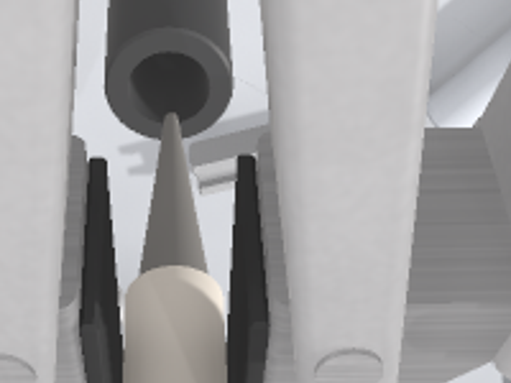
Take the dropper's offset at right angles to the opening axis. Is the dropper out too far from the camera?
Yes
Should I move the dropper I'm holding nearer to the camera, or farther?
I should move it nearer.
